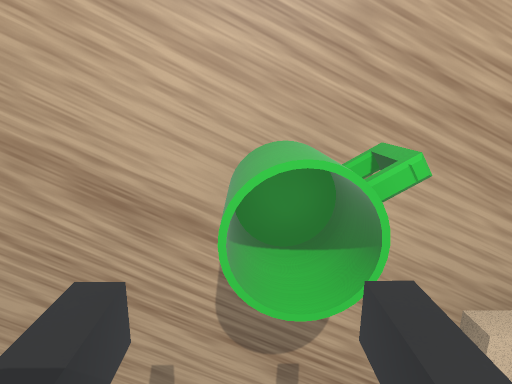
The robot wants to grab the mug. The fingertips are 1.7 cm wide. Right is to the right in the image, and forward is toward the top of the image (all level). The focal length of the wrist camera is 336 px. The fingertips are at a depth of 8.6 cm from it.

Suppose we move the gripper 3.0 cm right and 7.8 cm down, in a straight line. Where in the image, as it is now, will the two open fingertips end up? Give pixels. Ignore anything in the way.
[245, 217] and [368, 217]

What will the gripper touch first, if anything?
The mug
